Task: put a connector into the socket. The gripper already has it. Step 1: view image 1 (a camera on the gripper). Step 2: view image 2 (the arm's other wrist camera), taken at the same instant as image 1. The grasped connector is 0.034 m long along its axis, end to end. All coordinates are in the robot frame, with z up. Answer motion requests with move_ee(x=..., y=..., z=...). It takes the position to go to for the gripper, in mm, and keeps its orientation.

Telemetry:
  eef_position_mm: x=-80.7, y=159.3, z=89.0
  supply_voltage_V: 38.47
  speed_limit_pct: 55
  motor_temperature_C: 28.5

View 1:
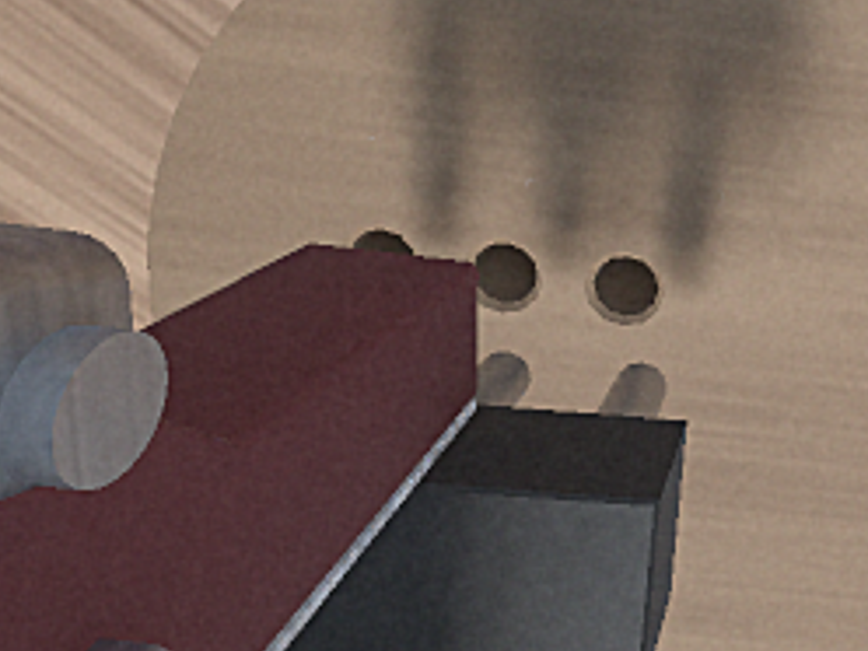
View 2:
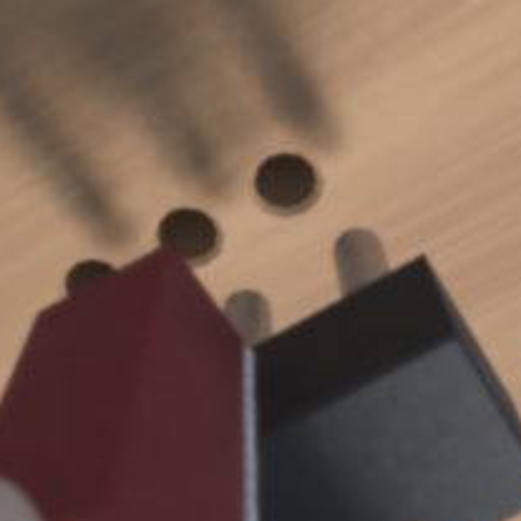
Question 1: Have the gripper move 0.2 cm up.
move_ee(x=-80.7, y=159.3, z=91.0)
